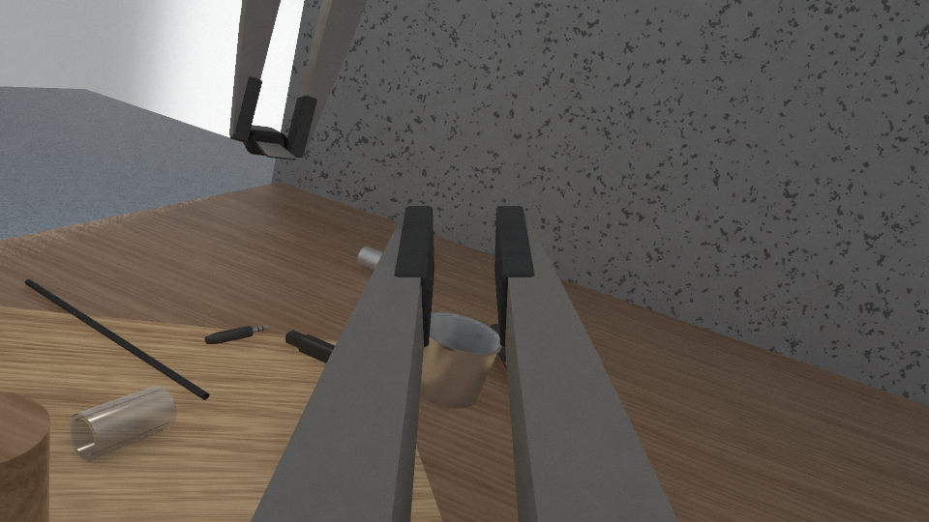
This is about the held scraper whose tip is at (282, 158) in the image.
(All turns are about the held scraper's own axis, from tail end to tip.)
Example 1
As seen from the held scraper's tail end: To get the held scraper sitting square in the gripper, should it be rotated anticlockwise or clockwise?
Anticlockwise

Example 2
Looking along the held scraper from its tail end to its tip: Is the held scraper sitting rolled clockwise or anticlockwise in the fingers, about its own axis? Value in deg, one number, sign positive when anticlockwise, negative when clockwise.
-10
